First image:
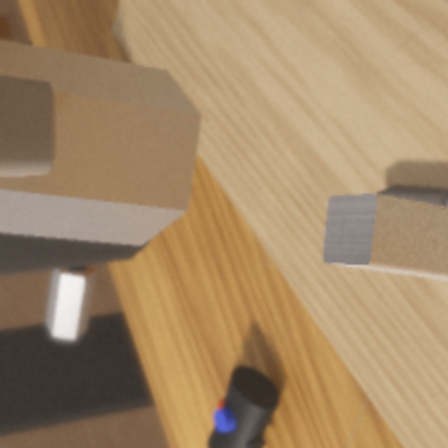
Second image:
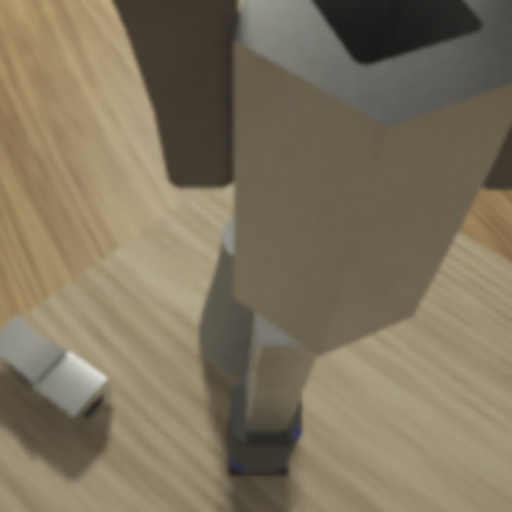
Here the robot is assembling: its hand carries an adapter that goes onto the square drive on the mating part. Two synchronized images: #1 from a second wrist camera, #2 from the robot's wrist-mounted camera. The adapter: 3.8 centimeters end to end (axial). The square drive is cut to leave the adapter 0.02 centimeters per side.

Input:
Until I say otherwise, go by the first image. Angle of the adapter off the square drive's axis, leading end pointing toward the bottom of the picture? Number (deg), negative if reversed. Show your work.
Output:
Leading end at [156, 158]
10 mm back along its center line: [83, 148]
If it were straight, that would be at [83, 145]
The difference has a component of 3.1 px toward the bottom of the picture
At about 8.38 px/mm, that's 3.1 / 8.38 = 0.4 mm
Its tail end leans asin(0.4 / 10) = 2° that way, so its leading end points toward the top of the picture
=> -2
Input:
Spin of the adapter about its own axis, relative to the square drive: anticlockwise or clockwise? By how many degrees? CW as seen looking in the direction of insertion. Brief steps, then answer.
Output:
Across its leading end, its midline runs from [147, 92] to [165, 229]
Matched to the square drive, that would run from [162, 83] to [150, 235]
So it's rolled about 22° anticlockwise
=> anticlockwise, 22 deg
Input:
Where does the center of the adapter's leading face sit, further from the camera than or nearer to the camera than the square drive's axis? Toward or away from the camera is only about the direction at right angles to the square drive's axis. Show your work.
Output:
The first image: leading end at [156, 158], square drive at [348, 229]
The second image: leading end at [327, 262], square drive at [290, 315]
Let g be the gap along the axis, d the offset away from the first image's camera, and s the offset downward in the first image
s ≈ -4.8 mm
In the first image it looks 23.9 mm out along the axis: 0.76 g + 0.65 d + 0.02 s = 23.9
In the second image it looks 2.6 mm across the axis (right is positive): 0.99 d - 0.1 s = 2.6
Solving: g = 29.7 mm, d = 2.1 mm
=> further
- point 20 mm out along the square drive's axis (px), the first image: [224, 209]
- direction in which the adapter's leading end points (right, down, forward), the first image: [0.91, 0.09, 0.40]
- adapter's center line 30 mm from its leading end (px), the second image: [370, 77]
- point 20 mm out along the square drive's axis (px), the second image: [303, 258]
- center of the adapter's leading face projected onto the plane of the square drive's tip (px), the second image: [301, 347]
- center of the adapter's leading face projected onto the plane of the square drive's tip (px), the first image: [344, 193]
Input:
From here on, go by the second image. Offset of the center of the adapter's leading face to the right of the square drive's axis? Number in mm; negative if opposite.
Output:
2.8
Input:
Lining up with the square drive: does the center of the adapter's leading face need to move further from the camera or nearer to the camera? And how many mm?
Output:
further, 4.4 mm
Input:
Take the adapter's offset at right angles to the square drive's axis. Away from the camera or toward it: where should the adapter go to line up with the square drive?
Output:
Away from it
